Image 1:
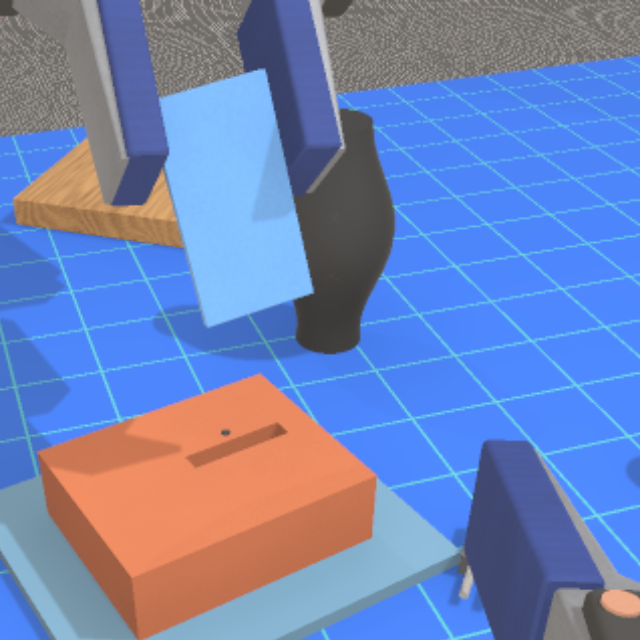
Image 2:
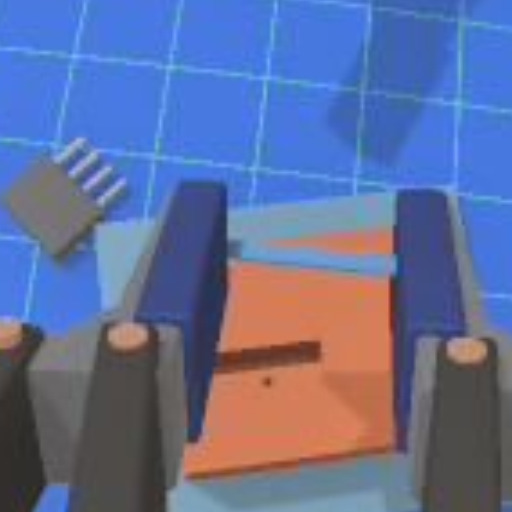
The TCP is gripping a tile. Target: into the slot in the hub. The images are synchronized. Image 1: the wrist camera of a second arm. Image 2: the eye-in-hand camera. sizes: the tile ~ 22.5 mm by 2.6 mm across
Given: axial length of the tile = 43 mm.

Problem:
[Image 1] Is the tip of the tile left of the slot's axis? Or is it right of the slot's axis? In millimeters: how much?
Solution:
Right, 5.0 mm
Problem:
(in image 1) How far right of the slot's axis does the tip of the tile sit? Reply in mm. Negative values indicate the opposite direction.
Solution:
5.0
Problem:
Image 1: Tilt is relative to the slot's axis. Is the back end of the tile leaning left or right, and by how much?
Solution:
Left, 13°
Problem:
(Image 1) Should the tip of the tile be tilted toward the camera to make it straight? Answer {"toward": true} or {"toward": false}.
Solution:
{"toward": false}
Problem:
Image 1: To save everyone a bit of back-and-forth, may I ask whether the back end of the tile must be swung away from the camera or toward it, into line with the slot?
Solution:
Toward
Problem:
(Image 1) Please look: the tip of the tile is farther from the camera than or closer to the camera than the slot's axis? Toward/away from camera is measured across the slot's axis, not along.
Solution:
Closer
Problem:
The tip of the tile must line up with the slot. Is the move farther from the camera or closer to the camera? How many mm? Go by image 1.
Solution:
Farther, 8.8 mm
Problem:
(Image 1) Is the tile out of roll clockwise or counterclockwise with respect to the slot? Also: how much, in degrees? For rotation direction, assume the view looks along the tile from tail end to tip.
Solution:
Clockwise, 12°
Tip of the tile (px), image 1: [259, 309]
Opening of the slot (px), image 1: [237, 444]
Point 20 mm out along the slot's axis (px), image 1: [235, 370]
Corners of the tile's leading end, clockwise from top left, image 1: [204, 325], [309, 290], [313, 293], [207, 328]
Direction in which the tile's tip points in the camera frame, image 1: [0.24, 0.88, 0.42]
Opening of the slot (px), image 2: [264, 357]
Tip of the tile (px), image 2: [270, 256]
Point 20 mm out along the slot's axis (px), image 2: [270, 337]
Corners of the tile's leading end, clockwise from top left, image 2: [208, 242], [332, 256], [330, 270], [207, 257]
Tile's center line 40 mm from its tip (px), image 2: [320, 257]
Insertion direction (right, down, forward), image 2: [-0.14, 0.32, 0.94]
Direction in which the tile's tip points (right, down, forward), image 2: [-0.25, 0.02, 0.97]
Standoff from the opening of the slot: 40.1 mm
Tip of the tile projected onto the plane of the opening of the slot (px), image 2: [258, 311]
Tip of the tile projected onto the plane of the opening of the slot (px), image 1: [260, 468]
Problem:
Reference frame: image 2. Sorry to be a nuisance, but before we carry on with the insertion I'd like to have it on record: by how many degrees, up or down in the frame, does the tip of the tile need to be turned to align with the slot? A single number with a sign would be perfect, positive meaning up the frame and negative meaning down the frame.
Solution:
-17°
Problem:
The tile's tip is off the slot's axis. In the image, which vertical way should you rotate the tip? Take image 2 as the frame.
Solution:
Down
